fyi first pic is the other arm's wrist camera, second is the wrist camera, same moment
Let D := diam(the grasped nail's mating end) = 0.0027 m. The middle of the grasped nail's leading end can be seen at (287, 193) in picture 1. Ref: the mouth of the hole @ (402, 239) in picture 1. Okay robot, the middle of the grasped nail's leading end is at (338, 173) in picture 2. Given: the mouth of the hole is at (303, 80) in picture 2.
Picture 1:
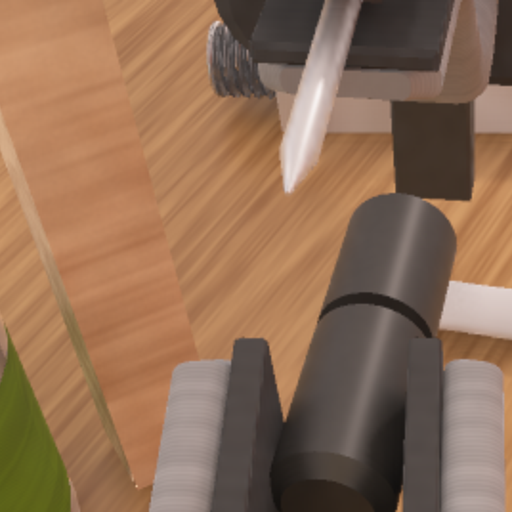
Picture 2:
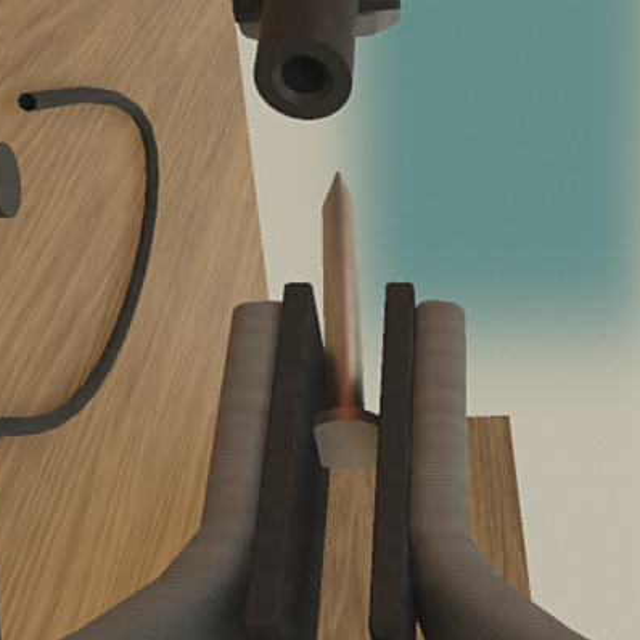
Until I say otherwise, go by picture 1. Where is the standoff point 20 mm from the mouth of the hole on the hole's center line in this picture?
(447, 76)

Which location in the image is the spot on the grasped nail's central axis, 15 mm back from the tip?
(326, 59)

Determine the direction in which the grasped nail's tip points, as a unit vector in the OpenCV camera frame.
[-0.11, 0.81, -0.58]

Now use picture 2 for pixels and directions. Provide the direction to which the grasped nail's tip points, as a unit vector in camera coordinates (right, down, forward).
[-0.09, -0.83, 0.56]

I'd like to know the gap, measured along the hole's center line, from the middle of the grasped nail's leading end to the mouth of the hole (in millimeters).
1.3 mm

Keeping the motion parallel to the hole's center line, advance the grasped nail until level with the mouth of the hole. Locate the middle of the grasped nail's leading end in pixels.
(339, 162)

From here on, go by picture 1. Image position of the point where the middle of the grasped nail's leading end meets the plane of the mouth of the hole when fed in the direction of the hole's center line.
(282, 205)

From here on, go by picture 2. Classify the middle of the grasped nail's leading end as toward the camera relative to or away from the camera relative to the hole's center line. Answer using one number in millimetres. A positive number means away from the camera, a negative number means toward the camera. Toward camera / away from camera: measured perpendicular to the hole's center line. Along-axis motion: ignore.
7.5

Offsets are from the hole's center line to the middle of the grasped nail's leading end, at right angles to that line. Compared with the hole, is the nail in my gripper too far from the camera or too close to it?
It's too far from the camera.

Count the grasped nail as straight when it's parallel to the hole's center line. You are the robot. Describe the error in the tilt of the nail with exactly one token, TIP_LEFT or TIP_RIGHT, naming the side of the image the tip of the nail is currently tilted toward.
TIP_LEFT

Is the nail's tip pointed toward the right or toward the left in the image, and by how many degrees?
Toward the left, 4°

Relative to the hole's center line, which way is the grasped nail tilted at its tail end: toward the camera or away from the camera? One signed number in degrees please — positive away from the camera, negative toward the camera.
1

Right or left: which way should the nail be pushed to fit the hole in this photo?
It should be pushed to the left.

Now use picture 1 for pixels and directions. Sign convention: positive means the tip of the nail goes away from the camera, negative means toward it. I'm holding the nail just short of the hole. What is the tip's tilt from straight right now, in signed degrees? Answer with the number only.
3
